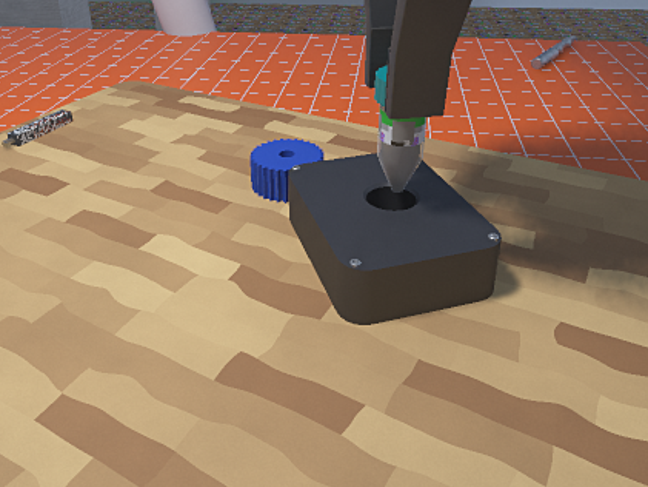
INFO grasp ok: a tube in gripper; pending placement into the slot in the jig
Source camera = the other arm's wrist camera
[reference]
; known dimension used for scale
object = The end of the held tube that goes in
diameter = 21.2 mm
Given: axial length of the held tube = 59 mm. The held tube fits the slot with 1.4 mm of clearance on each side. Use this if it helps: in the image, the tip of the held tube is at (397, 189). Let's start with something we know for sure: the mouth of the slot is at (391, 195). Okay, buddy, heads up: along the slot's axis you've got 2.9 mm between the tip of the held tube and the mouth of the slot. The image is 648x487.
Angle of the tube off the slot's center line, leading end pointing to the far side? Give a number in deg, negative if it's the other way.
2

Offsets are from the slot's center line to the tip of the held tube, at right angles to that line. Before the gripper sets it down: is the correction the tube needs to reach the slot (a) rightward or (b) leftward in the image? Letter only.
b

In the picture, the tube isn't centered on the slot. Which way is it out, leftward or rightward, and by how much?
Rightward, 3 mm

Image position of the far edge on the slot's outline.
(392, 184)

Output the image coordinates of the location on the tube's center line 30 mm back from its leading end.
(401, 134)

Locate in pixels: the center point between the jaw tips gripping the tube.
(401, 97)

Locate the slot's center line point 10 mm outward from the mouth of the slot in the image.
(392, 177)

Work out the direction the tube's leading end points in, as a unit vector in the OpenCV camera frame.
[0.02, 0.89, 0.45]

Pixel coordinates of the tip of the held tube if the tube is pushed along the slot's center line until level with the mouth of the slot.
(396, 195)
